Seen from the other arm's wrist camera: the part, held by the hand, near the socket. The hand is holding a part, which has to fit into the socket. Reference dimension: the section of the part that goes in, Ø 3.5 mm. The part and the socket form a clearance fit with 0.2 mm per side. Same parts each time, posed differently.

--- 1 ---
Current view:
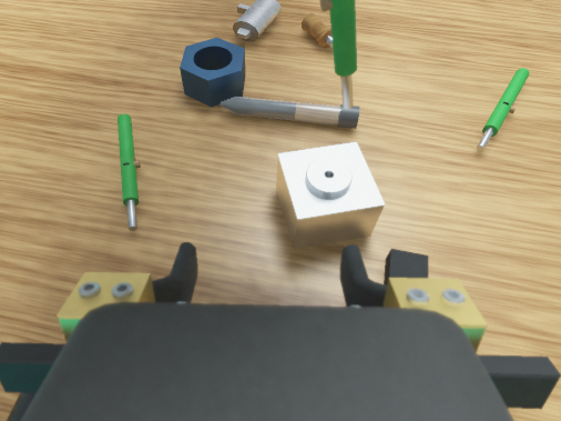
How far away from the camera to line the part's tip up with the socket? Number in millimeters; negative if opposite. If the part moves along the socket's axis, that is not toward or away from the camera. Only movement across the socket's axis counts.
-7.3
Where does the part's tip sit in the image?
(347,105)
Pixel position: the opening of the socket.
(329,174)

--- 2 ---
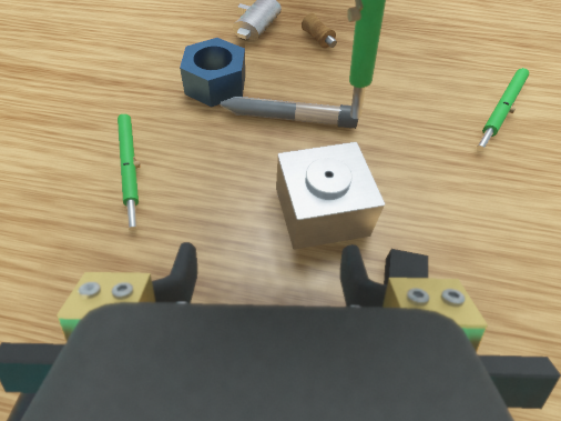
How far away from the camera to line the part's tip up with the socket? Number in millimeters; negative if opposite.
-3.7
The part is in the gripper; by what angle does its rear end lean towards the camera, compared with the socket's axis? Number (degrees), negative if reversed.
5
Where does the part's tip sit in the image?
(355,115)
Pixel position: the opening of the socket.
(329,174)

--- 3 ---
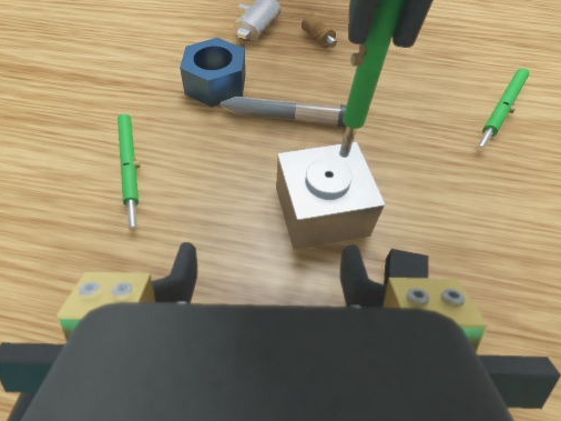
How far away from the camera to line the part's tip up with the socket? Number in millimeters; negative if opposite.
4.5
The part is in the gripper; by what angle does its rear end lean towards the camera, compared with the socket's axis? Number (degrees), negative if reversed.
-2
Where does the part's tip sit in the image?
(343,154)
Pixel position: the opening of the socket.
(329,174)

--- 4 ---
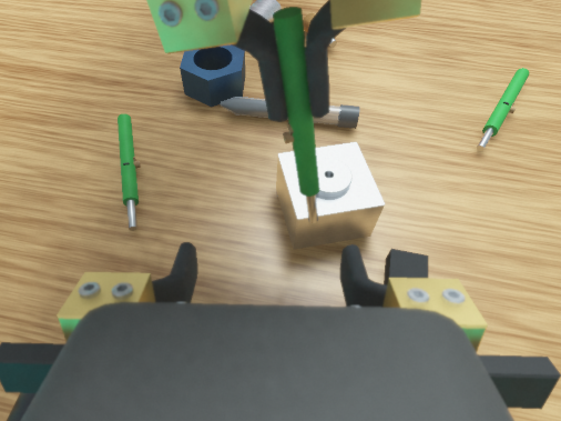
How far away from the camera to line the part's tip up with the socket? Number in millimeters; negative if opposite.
23.2
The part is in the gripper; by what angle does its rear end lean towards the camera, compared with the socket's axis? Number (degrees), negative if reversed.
-7
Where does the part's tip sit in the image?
(313,219)
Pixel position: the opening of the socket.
(329,174)

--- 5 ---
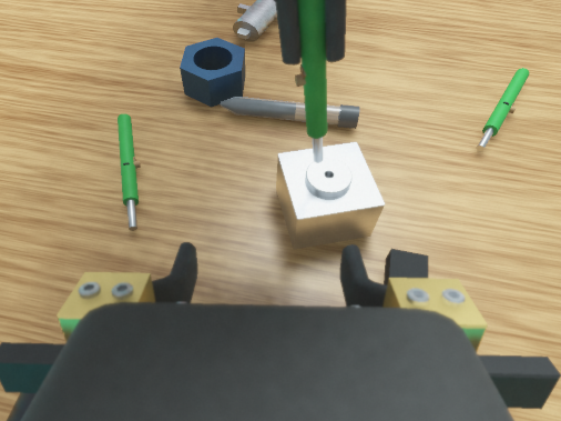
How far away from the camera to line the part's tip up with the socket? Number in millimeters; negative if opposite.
3.0
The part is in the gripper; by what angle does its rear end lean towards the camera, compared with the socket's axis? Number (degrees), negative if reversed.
3
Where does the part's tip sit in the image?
(318,159)
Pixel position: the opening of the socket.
(329,174)
